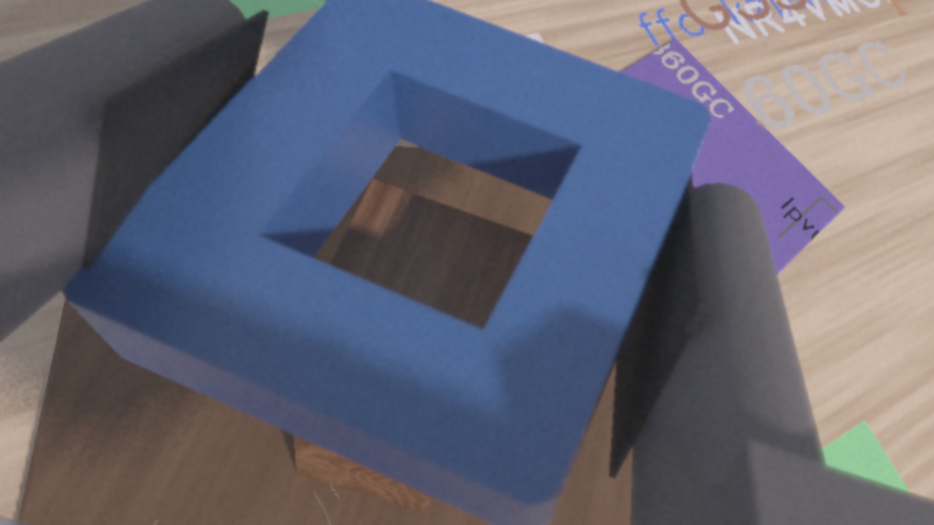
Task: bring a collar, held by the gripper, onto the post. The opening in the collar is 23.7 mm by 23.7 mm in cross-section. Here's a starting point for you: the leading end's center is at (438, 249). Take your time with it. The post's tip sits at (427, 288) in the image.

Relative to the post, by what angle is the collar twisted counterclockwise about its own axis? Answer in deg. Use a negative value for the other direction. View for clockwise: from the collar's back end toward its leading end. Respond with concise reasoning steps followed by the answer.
Across its leading end, its midline runs from (256, 174) to (629, 328)
Matched to the post, that would run from (239, 198) to (638, 300)
So it's rolled about 9° clockwise
Answer: -9

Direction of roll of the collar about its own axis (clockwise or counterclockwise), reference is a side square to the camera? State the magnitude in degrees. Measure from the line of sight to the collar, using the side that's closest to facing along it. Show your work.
Across its leading end, its midline runs from (256, 174) to (629, 328)
Square to the camera, that would run from (211, 279) to (636, 223)
So it's rolled about 34° clockwise
Answer: 34° clockwise

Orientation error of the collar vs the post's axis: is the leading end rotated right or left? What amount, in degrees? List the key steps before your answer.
Leading end at (438, 249)
10 mm back along its center line: (433, 203)
If it were straight, that would be at (450, 208)
The difference has a component of 17.2 px left
At about 9.64 px/mm, that's 17.2 / 9.64 = 1.8 mm
Its back end leans asin(1.8 / 10) = 10° that way, so its leading end points right
Answer: 10° right

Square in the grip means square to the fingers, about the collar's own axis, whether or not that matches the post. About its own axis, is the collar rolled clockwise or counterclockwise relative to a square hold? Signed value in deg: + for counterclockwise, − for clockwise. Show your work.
Across its leading end, its midline runs from (256, 174) to (629, 328)
Square in the fingers, that would run from (238, 198) to (638, 300)
So it's rolled about 9° clockwise
Answer: -9

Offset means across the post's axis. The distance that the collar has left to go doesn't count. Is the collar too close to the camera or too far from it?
Too far

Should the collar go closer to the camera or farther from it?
Closer
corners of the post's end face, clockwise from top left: (372, 178), (543, 239), (488, 410), (287, 347)
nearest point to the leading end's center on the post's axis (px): (433, 265)
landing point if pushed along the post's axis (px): (431, 272)
